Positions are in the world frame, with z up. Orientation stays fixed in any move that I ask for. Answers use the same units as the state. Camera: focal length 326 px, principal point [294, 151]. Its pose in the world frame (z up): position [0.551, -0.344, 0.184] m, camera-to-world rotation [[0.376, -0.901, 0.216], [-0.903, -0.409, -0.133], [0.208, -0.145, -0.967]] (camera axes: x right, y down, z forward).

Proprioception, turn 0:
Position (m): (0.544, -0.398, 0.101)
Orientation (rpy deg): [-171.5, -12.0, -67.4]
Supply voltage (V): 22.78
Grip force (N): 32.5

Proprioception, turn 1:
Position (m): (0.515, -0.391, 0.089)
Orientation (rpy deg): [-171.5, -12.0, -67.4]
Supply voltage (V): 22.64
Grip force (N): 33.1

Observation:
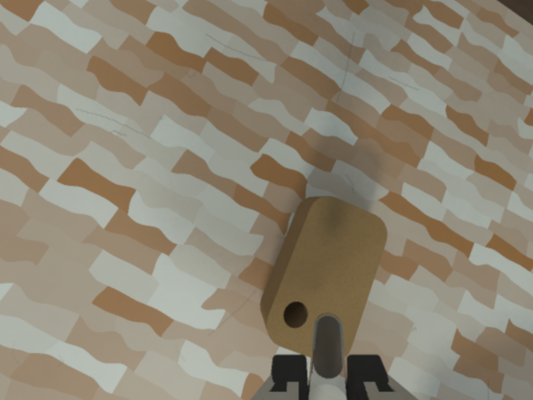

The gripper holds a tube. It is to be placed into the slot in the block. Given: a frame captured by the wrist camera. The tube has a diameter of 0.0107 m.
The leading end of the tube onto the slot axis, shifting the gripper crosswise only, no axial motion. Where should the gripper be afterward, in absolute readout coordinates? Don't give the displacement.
(0.509, -0.386, 0.089)
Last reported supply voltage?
22.64 V
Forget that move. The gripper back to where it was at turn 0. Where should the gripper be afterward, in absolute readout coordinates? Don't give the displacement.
(0.544, -0.398, 0.101)
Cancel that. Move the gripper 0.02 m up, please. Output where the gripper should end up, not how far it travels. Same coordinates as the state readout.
(0.515, -0.391, 0.109)
